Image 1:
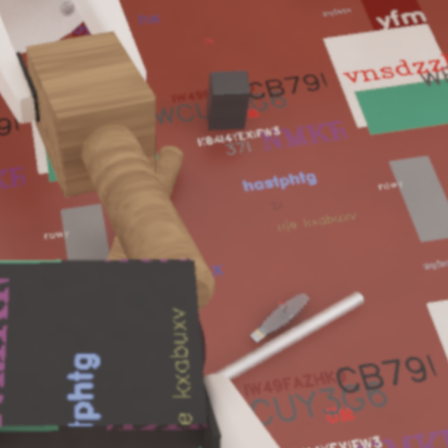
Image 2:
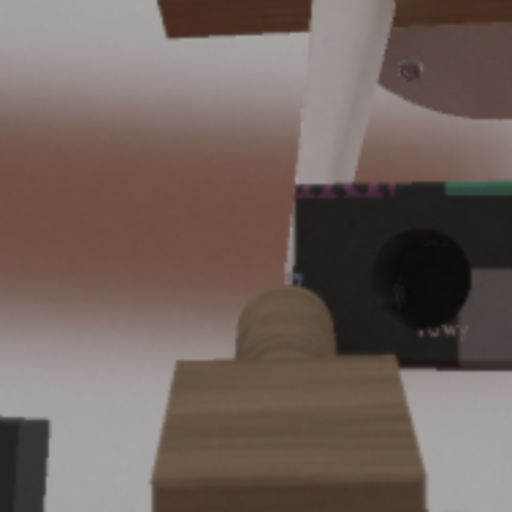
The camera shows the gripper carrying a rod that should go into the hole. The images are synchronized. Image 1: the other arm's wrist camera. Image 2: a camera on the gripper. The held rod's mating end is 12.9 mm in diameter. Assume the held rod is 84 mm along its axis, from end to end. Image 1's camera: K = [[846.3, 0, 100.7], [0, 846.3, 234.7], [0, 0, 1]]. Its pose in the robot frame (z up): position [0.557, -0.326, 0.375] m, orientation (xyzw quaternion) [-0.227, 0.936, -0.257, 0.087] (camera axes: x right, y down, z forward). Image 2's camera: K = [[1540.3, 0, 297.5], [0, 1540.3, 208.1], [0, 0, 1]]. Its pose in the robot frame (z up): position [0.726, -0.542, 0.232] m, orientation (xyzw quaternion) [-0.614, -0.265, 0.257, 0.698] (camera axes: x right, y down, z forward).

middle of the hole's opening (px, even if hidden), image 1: (83, 295)
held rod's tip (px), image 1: (184, 299)
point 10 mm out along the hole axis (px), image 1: (83, 245)
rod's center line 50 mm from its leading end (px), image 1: (109, 149)
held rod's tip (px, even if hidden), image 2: (285, 328)
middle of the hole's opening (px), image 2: (420, 279)
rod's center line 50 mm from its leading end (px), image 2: (288, 460)
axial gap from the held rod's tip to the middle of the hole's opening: 2.3 mm
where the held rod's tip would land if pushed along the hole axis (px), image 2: (289, 328)
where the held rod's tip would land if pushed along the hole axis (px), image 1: (185, 311)

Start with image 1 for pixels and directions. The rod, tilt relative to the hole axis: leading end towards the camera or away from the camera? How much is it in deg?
towards, 18 degrees

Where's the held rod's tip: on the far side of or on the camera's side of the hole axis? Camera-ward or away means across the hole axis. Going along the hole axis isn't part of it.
far side

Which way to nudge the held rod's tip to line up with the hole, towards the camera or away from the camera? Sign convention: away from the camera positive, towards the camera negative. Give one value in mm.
-7.6

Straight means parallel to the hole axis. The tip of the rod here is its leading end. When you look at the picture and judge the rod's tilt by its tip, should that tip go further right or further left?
The tip should go further left.

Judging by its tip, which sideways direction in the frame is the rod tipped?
Right

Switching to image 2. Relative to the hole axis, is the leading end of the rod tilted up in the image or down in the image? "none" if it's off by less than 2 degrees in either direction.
up

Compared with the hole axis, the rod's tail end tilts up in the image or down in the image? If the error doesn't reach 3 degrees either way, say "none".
down

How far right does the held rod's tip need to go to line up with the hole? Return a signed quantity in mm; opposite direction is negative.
18.2
